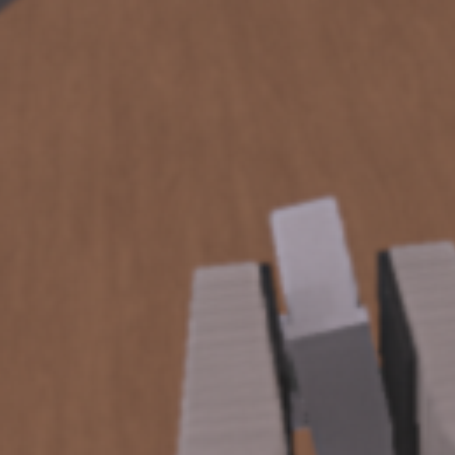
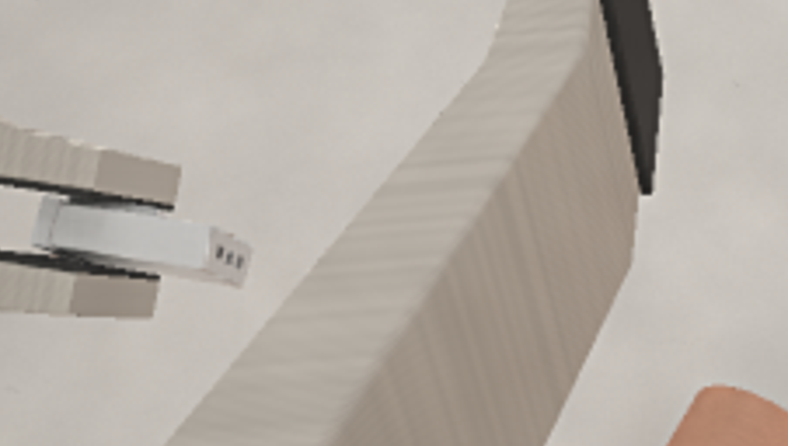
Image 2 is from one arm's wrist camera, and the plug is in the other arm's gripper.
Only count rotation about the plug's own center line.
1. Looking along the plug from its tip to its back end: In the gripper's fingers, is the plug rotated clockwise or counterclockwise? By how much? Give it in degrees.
clockwise, 9 degrees
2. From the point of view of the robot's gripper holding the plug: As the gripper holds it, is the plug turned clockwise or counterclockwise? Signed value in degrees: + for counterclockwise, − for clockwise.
9
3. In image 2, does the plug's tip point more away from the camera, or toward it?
toward
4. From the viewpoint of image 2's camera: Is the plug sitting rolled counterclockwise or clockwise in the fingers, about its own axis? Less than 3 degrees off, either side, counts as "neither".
clockwise
